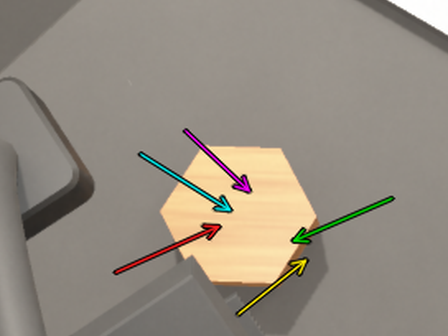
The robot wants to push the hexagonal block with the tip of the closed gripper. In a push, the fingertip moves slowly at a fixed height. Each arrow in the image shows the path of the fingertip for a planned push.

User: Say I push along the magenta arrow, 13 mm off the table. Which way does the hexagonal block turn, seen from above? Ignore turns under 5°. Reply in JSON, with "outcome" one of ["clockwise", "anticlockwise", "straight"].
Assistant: {"outcome": "clockwise"}
